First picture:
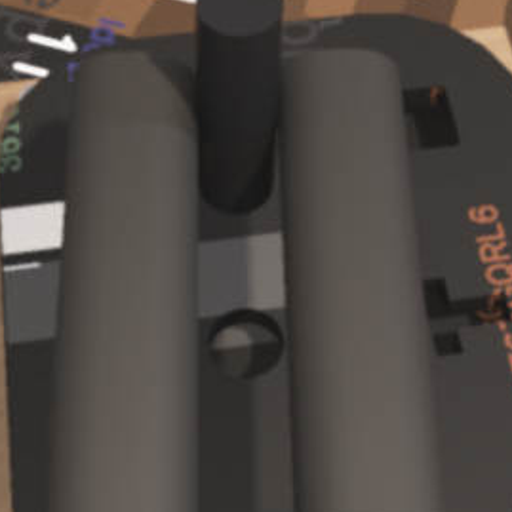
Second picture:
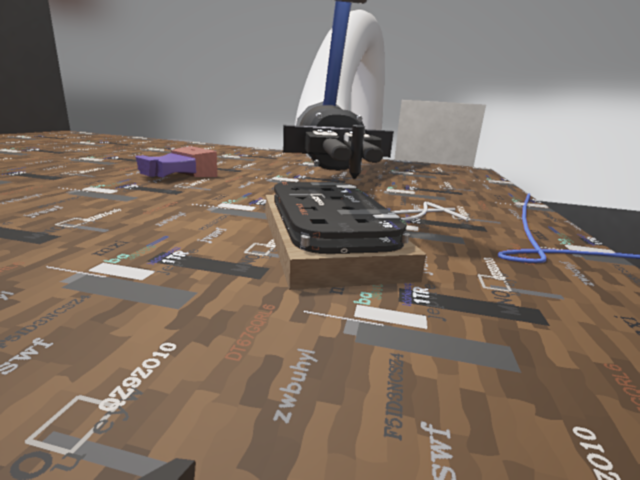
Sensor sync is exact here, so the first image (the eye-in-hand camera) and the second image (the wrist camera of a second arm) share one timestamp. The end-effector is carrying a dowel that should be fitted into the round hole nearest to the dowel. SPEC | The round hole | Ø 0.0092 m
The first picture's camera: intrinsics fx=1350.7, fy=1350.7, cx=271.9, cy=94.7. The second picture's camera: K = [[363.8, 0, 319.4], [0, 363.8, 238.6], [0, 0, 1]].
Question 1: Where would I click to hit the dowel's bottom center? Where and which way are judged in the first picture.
(235, 208)

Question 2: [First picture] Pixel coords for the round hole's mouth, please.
(246, 342)

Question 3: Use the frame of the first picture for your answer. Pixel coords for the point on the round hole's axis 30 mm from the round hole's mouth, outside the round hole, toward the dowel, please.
(247, 214)

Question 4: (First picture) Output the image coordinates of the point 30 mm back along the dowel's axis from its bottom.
(238, 29)

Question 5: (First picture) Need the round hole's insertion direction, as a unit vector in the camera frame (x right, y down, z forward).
[-0.02, 0.58, 0.81]

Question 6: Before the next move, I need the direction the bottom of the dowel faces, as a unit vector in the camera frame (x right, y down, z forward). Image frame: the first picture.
[-0.03, 0.62, 0.79]

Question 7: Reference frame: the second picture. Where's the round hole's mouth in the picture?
(348, 208)

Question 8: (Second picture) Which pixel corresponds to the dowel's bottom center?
(354, 179)

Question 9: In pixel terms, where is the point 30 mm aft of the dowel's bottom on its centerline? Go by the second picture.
(358, 132)

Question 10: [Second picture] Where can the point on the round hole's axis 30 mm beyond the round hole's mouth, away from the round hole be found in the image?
(352, 164)

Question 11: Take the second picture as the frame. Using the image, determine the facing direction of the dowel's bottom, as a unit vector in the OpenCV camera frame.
[-0.05, 0.92, 0.38]

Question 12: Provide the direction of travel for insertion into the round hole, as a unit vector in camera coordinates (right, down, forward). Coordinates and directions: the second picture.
[-0.06, 0.94, 0.34]

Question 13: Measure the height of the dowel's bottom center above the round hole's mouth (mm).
21.5 mm

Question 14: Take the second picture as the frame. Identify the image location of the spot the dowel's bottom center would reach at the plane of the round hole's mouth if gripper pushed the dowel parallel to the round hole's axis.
(351, 210)

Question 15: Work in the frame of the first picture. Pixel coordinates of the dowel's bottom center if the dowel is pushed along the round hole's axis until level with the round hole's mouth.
(235, 298)

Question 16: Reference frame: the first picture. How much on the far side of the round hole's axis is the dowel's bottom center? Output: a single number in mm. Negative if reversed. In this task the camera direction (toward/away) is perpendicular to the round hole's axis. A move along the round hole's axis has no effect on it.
5.9

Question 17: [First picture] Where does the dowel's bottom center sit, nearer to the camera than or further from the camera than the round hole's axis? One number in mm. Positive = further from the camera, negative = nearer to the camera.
5.9

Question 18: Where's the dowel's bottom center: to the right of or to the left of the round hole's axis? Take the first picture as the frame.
left

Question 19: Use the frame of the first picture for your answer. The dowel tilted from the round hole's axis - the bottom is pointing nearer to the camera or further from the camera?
nearer

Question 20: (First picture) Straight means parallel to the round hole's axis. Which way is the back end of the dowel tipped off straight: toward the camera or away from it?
The back end is tipped away from the camera.
